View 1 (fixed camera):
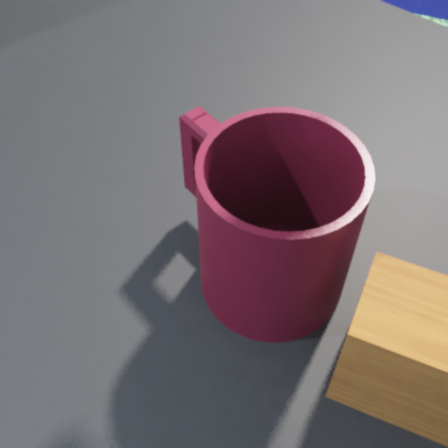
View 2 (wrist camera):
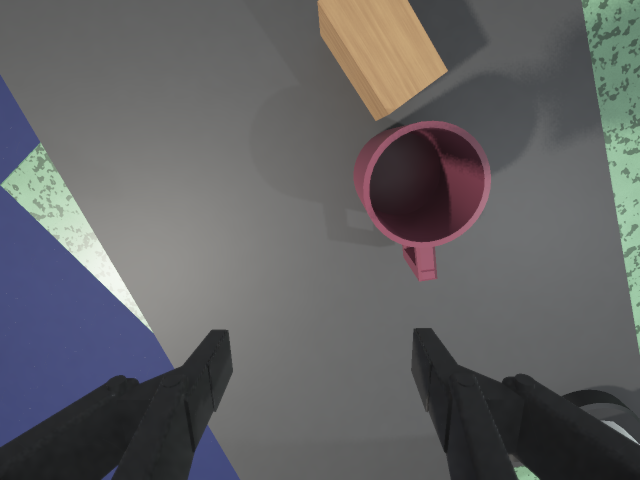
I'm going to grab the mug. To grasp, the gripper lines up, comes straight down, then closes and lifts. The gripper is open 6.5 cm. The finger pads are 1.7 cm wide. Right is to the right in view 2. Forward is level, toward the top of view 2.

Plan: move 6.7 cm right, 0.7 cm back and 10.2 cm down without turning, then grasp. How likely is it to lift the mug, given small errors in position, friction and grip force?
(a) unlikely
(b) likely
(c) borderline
c
